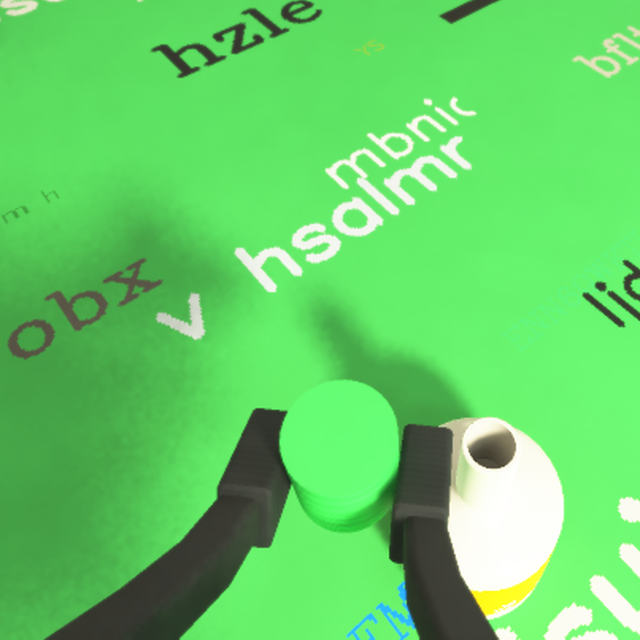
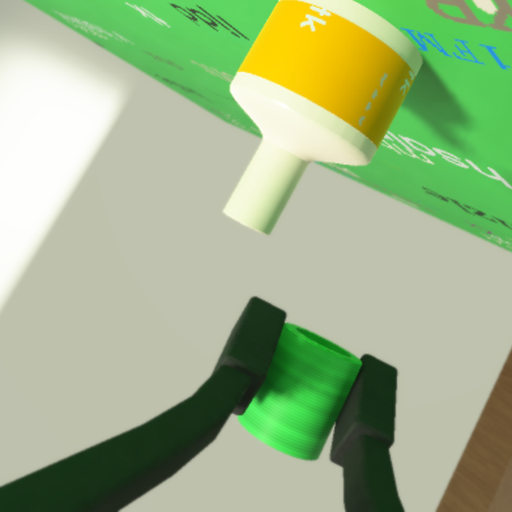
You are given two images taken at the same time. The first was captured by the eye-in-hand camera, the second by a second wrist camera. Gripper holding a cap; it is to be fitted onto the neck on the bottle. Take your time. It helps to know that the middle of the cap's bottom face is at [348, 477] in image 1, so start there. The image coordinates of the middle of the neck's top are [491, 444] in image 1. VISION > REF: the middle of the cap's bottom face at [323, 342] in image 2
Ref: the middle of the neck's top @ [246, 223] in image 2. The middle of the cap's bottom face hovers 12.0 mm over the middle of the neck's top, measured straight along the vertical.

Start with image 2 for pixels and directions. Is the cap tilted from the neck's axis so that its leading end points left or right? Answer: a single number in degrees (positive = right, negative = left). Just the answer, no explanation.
-1
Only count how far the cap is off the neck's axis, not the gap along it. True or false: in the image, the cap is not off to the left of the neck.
True
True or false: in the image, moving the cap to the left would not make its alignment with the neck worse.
True
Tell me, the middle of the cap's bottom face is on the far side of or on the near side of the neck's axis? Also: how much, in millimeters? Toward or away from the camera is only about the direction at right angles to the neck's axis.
near side, 12 mm
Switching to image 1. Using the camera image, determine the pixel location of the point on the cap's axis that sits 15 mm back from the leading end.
[340, 443]
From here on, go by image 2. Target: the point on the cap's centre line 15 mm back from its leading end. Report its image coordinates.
[286, 418]
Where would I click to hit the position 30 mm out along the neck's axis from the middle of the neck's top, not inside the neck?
[173, 354]
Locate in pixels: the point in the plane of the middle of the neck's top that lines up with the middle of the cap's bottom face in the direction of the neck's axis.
[352, 285]
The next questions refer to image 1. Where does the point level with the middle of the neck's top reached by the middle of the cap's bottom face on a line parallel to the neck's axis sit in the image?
[351, 505]
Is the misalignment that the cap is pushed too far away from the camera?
No
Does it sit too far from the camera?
No.
